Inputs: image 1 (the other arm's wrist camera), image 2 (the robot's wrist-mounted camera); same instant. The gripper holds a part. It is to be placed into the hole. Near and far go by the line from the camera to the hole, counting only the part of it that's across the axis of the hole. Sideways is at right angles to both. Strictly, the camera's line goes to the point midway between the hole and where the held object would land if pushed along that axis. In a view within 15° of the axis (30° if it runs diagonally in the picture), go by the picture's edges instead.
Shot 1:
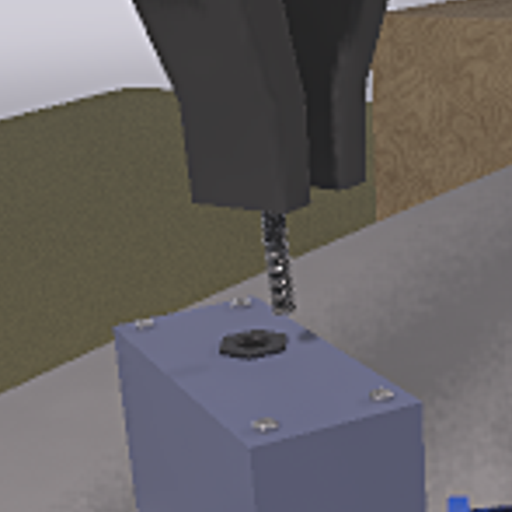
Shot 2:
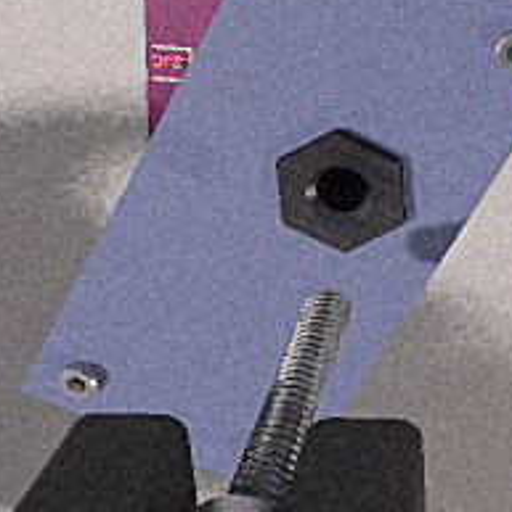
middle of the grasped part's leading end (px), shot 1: (284, 312)
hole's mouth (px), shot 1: (253, 341)
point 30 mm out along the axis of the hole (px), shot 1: (242, 196)
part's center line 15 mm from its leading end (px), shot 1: (275, 238)
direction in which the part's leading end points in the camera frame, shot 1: [0.06, 0.93, 0.35]
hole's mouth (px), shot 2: (340, 194)
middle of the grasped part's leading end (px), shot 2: (329, 307)
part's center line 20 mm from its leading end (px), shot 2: (271, 460)
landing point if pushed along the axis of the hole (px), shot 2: (345, 259)
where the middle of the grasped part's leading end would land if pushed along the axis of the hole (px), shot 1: (286, 348)
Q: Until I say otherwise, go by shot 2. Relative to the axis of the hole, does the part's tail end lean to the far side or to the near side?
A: near side
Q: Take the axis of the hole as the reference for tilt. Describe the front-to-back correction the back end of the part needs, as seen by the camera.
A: Leaning away from the camera
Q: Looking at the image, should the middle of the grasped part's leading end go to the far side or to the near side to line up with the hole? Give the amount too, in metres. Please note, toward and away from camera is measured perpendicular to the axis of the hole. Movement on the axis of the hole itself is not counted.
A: near side, 0.0079 m
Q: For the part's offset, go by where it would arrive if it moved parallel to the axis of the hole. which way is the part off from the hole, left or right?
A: right
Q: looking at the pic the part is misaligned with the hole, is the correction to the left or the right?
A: to the left
